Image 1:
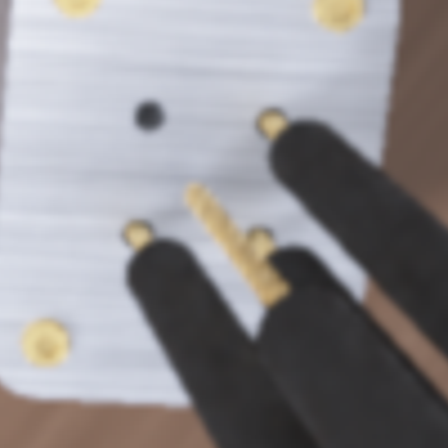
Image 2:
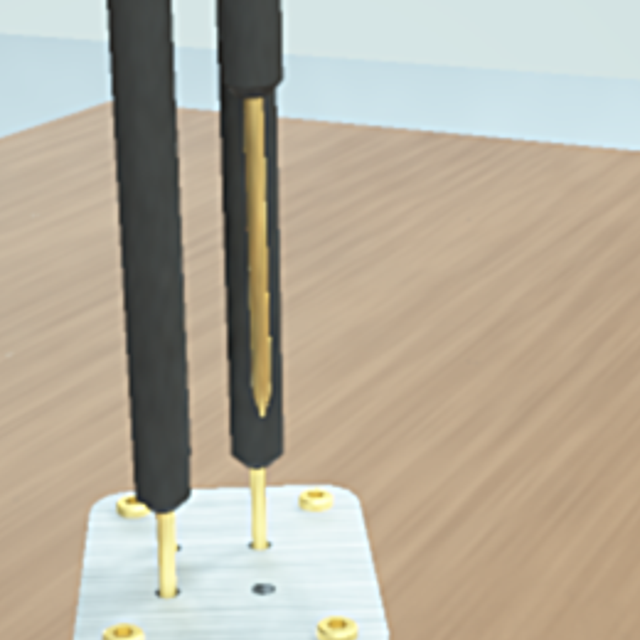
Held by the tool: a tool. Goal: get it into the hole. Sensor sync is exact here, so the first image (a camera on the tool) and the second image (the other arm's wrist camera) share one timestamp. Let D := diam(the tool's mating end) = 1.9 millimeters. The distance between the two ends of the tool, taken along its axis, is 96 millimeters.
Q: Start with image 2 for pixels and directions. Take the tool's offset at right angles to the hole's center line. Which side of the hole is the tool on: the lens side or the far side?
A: the far side
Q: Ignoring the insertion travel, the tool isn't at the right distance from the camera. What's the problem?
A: It's too far from the camera.
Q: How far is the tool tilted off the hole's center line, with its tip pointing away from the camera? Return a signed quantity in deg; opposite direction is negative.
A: 0.0
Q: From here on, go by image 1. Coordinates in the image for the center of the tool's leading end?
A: [189, 186]
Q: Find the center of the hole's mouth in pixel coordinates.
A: [149, 116]
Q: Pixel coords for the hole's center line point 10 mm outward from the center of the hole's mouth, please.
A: [170, 142]
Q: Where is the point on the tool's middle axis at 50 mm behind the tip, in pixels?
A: [364, 409]
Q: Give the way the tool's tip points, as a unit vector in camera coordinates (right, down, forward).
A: [0.00, -0.23, 0.97]
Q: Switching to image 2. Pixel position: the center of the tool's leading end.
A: [262, 415]
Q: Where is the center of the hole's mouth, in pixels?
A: [263, 588]
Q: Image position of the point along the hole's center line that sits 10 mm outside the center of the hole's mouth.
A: [261, 510]
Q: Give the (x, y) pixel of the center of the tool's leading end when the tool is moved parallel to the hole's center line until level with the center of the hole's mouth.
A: [266, 584]
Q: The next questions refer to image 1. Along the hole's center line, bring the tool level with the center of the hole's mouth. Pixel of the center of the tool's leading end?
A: [144, 127]
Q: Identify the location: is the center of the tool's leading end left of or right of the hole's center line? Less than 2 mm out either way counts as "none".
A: none
